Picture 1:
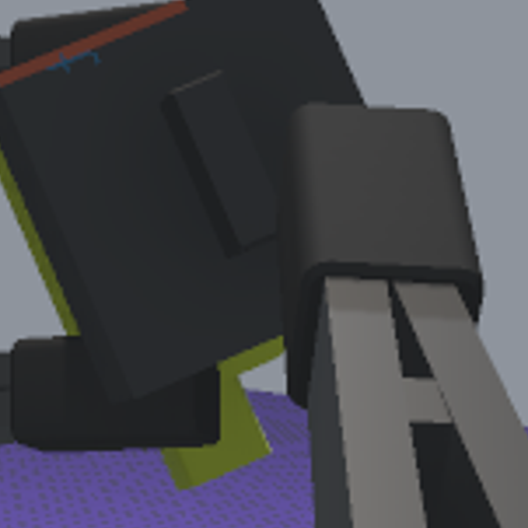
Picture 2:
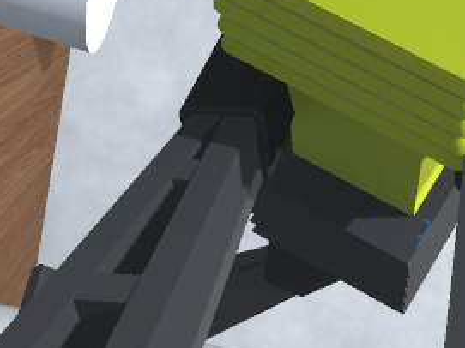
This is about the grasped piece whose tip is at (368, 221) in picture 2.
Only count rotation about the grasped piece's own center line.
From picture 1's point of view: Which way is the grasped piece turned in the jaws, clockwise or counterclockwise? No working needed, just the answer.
Counterclockwise
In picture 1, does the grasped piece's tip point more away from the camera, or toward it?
Toward
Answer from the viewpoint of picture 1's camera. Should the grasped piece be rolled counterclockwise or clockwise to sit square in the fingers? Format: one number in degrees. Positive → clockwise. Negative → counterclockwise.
24
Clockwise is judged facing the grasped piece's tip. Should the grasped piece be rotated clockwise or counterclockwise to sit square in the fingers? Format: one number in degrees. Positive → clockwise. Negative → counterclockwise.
24
